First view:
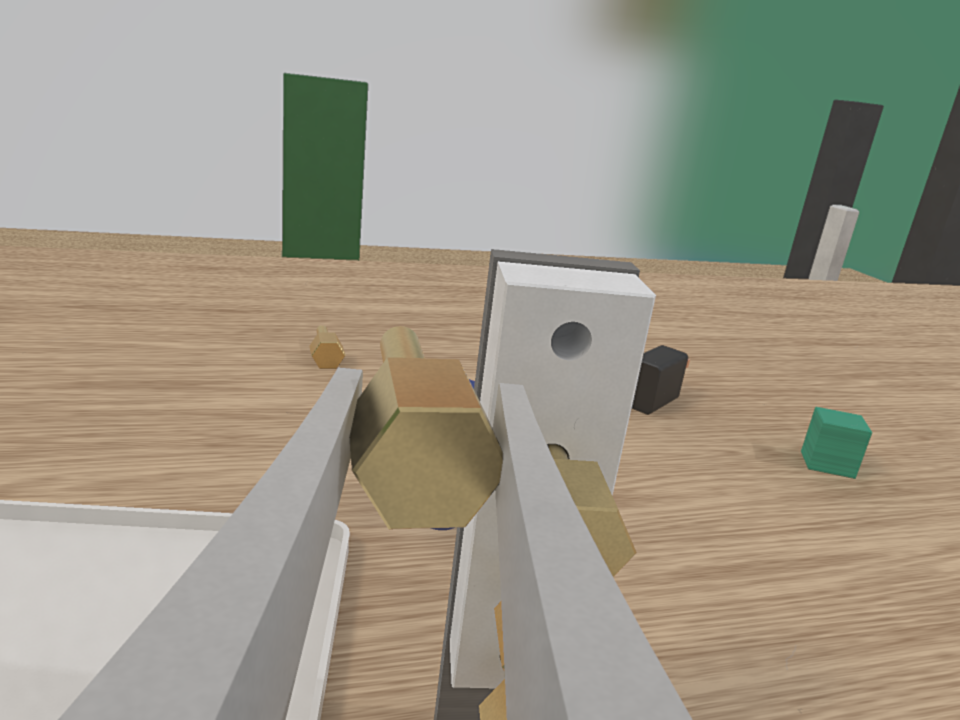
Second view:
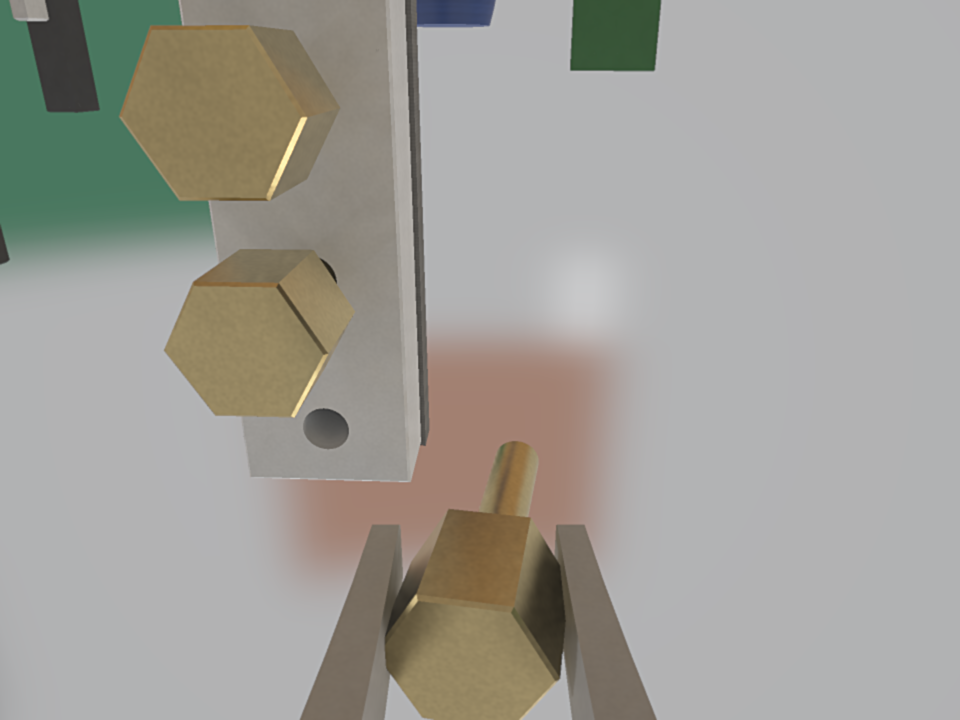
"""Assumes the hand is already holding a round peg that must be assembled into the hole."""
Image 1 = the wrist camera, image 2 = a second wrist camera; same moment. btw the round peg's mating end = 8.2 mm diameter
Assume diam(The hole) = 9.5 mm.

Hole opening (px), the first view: [571, 341]
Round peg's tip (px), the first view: [399, 344]
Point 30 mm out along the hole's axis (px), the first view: [601, 397]
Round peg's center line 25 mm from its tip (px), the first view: [413, 395]
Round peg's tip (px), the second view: [517, 459]
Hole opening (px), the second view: [325, 429]
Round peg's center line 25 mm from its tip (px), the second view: [496, 541]
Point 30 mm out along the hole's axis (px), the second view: [281, 516]
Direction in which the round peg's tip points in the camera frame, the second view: [0.18, -0.39, 0.90]
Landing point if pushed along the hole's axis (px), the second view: [517, 433]
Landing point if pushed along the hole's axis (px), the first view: [400, 327]
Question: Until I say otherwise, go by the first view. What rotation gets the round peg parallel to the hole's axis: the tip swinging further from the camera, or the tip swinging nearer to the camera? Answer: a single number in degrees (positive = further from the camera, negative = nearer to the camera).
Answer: 2
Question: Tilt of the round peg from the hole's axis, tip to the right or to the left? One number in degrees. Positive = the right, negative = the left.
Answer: -7
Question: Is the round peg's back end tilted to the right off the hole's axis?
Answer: Yes
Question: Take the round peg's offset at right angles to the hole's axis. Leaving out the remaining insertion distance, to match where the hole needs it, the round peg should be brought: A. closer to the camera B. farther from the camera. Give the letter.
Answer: B
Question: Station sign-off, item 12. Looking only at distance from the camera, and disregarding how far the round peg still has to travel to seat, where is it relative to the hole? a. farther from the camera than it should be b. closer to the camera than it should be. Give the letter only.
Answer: b
